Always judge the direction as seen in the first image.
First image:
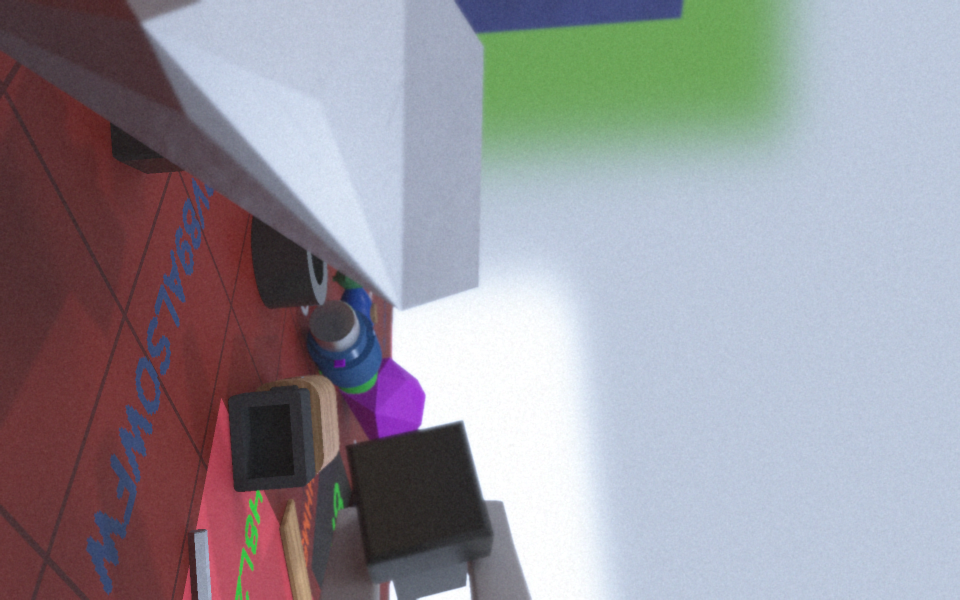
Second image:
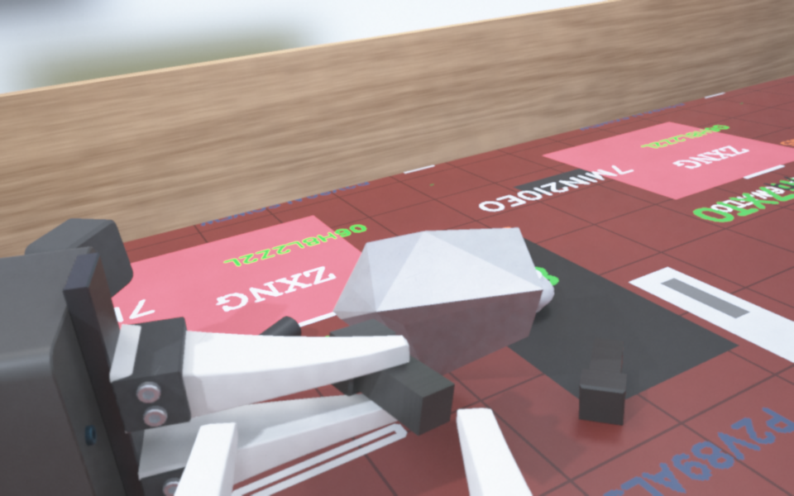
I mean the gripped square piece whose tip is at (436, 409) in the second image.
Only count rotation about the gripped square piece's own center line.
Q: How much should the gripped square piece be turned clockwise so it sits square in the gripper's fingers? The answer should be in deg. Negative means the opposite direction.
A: 10
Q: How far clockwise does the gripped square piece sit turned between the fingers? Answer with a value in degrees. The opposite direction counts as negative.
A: -10
